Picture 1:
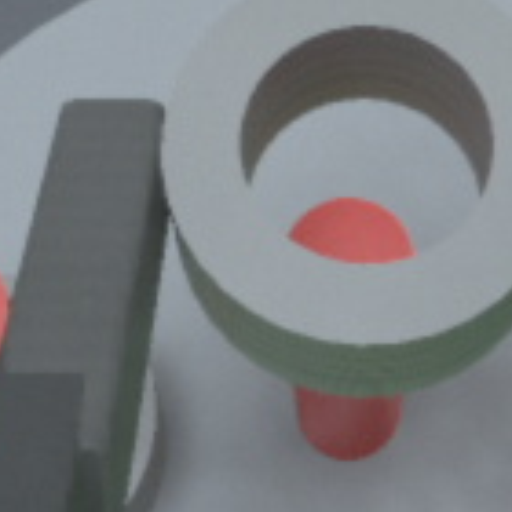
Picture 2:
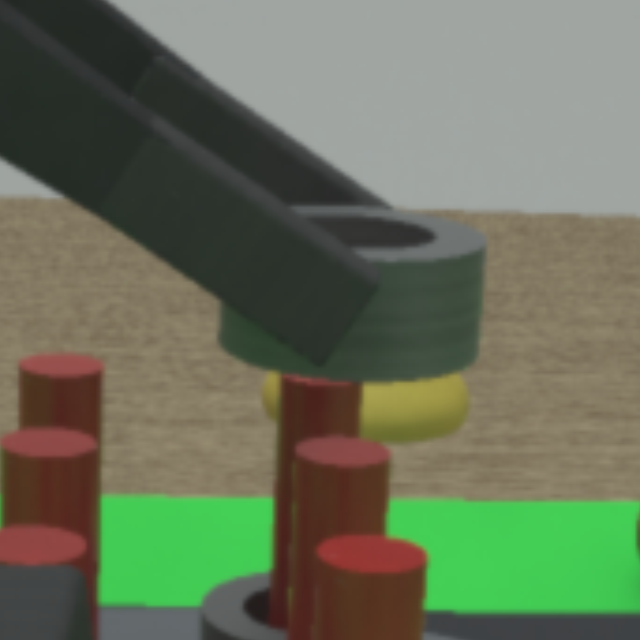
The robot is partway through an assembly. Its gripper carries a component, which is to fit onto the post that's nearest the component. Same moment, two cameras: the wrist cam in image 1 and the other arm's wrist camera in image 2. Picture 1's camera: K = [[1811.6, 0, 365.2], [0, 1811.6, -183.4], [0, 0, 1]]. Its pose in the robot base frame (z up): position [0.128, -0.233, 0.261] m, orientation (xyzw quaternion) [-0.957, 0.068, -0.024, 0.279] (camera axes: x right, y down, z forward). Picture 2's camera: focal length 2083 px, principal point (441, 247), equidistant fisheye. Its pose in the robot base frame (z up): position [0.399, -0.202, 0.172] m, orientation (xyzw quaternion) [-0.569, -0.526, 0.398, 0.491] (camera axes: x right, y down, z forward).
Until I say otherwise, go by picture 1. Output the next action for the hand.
It's lined up and straight, so guide it straight on.
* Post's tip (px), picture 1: (347, 260)
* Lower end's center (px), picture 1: (364, 207)
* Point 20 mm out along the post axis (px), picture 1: (347, 185)
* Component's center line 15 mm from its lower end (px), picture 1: (366, 142)
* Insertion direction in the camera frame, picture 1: [-0.01, 0.54, 0.84]
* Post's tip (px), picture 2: (343, 450)
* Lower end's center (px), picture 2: (348, 347)
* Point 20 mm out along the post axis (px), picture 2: (351, 304)
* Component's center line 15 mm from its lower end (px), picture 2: (354, 234)
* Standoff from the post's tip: 14.6 mm
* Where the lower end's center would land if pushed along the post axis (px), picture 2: (342, 454)
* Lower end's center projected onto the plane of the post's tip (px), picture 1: (363, 261)
